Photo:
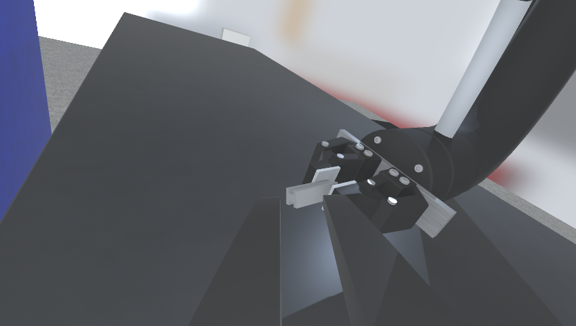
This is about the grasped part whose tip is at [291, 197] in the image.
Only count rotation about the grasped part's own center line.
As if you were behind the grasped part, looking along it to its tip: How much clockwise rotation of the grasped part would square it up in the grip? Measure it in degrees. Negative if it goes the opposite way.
-28

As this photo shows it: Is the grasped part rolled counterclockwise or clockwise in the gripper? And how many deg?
Counterclockwise, 28 degrees

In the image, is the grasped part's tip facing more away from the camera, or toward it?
Toward

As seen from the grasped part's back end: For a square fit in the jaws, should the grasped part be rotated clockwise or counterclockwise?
Counterclockwise
